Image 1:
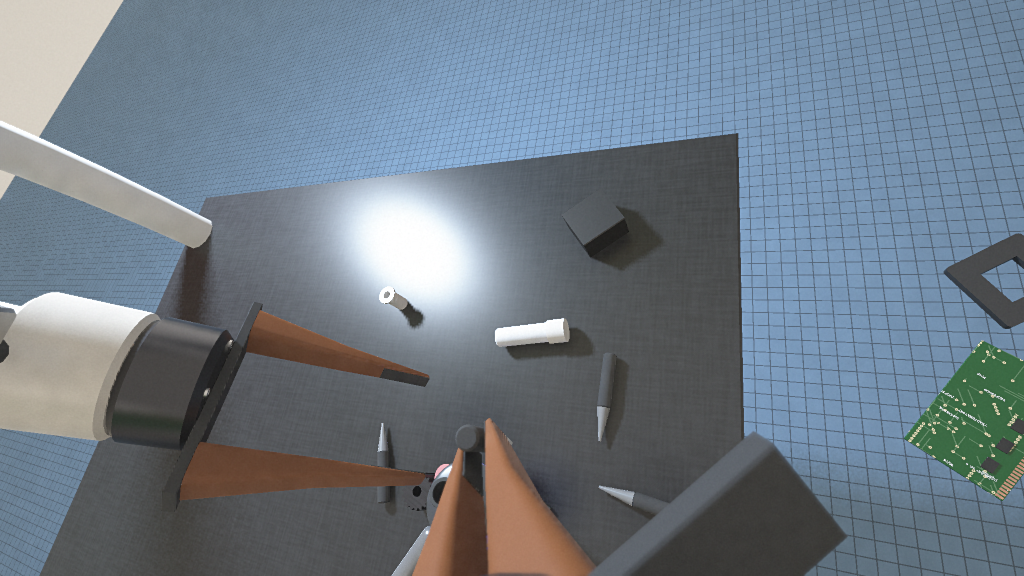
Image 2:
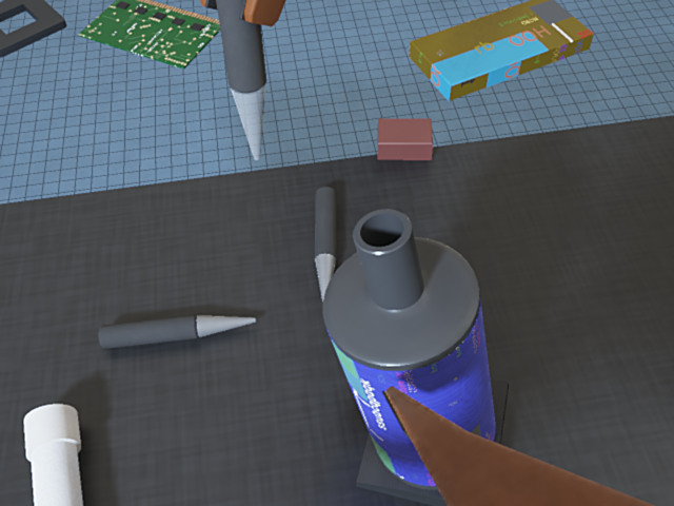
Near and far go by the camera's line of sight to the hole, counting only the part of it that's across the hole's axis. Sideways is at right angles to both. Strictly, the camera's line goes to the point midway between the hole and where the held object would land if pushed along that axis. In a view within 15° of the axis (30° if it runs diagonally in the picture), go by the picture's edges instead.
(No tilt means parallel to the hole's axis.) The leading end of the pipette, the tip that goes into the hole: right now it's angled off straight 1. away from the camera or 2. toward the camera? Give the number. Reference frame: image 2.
2
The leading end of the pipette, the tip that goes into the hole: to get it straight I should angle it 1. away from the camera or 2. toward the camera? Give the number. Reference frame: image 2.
1
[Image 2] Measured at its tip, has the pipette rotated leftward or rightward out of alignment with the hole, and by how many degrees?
Leftward, 11.8°
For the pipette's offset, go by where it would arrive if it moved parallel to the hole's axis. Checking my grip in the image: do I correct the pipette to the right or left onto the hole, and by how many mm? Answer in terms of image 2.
Right, 26 mm
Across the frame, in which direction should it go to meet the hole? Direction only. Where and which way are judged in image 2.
right
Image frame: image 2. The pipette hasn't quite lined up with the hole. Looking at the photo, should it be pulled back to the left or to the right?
It should be pulled back to the right.
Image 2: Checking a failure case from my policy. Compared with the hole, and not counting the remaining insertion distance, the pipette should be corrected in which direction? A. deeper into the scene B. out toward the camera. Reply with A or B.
B
